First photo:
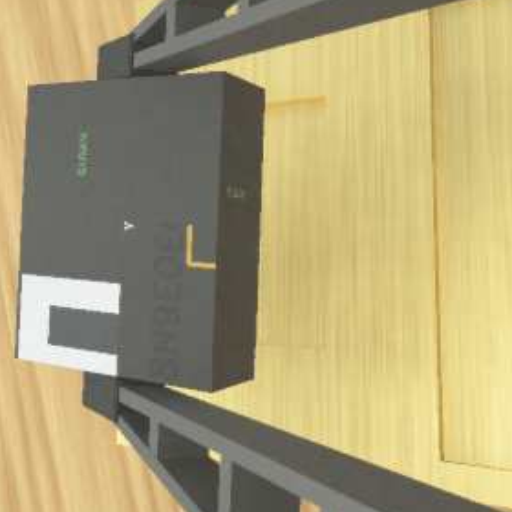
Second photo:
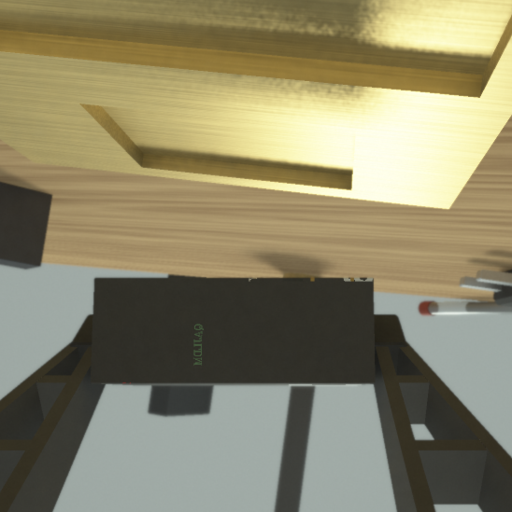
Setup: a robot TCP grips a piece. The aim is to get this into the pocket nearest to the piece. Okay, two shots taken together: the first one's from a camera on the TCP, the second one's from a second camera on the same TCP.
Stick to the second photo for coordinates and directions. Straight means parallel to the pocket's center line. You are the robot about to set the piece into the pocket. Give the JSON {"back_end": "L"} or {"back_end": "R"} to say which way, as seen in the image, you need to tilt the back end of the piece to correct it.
{"back_end": "L"}

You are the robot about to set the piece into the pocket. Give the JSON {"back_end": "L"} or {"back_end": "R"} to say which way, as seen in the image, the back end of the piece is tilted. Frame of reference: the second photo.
{"back_end": "R"}

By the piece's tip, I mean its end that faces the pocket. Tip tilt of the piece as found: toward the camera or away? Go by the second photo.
As found, the tip is tilted 3° away from the camera.

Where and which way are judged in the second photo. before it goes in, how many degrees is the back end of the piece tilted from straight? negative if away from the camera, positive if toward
+3°

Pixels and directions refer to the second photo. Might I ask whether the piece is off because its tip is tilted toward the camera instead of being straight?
No

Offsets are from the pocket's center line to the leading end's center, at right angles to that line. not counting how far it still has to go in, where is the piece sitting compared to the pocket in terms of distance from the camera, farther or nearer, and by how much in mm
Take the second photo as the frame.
farther, 0.7 mm

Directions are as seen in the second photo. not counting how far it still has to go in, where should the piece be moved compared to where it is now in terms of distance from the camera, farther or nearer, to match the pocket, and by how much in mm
nearer, 0.7 mm

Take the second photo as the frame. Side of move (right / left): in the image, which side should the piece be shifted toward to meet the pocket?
Left

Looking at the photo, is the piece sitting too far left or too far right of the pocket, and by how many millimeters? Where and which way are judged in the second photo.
Too far right, 6.8 mm
